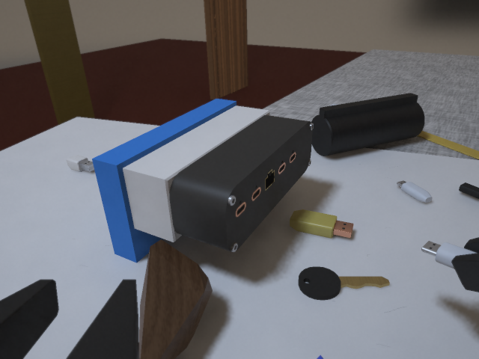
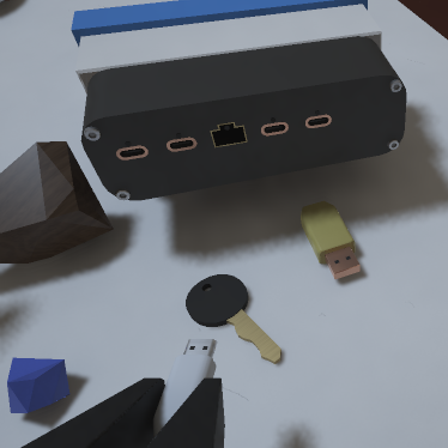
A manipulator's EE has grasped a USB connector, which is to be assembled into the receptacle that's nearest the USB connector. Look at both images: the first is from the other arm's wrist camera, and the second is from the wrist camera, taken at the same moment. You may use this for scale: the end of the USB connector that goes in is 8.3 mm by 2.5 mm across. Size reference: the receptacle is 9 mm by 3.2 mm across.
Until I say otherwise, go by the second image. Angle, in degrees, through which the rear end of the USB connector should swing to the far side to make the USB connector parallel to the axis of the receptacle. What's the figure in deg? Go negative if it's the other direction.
+2
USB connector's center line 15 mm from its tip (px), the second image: x=187, y=387
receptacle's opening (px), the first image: x=256, y=193
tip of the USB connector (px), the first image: x=424, y=245
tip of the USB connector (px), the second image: x=203, y=340
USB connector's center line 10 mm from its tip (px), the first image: x=447, y=254
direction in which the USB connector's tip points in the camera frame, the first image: [-0.67, -0.25, 0.70]
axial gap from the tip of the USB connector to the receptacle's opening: 90.4 mm
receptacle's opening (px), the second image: x=181, y=144
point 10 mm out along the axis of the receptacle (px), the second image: x=183, y=159
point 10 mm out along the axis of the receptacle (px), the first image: x=272, y=197
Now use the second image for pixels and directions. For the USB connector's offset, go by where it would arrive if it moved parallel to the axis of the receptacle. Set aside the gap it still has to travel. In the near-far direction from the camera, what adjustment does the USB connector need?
Move it nearer the camera.
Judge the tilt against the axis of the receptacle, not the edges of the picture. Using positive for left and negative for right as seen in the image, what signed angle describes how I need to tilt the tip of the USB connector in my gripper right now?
19°
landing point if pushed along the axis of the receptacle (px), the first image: x=256, y=201
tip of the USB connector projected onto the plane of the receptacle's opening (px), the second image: x=184, y=154
